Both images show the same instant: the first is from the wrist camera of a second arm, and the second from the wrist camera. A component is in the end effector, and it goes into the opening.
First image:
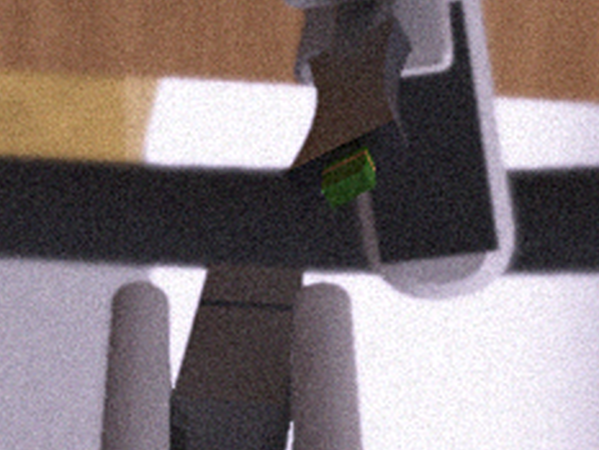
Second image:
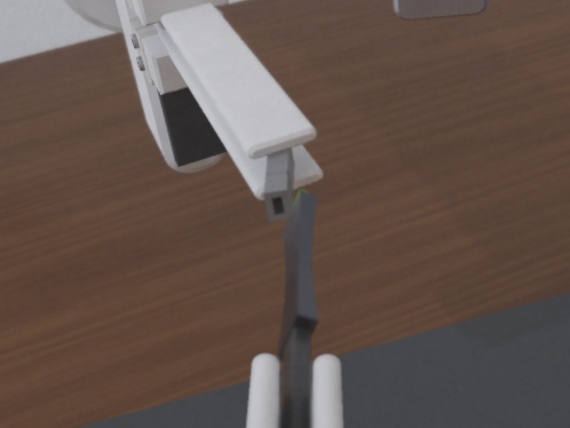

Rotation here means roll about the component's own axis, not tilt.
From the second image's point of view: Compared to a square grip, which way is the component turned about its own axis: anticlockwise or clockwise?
clockwise
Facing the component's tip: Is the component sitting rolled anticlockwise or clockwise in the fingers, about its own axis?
anticlockwise
